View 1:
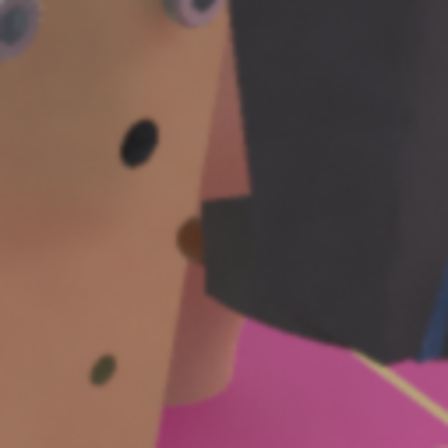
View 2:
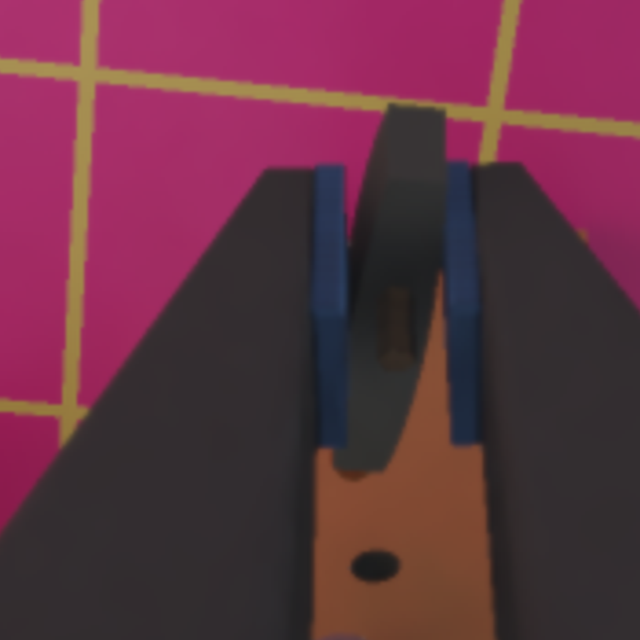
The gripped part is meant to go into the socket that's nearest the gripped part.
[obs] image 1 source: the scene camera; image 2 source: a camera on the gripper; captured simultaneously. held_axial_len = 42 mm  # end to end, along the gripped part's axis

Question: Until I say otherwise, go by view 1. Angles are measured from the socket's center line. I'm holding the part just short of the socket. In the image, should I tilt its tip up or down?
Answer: Up
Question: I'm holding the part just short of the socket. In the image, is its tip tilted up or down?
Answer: Down
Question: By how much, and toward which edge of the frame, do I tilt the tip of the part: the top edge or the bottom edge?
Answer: 10.7° toward the top edge
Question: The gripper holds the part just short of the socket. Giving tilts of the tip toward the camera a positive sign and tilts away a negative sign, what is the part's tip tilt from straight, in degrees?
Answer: -18.8°
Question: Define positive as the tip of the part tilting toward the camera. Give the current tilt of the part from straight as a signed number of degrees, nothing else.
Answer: -18.8
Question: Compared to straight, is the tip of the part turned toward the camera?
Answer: No
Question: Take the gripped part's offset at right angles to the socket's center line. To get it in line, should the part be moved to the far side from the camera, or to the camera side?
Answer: To the camera side, 4.6 mm.
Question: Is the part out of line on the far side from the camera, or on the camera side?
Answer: On the far side from the camera, 4.6 mm.
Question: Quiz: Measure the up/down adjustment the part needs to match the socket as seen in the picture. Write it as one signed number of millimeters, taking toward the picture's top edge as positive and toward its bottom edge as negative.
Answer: +4.9 mm
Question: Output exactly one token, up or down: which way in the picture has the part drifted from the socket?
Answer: down
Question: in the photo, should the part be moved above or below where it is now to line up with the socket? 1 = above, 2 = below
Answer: 1
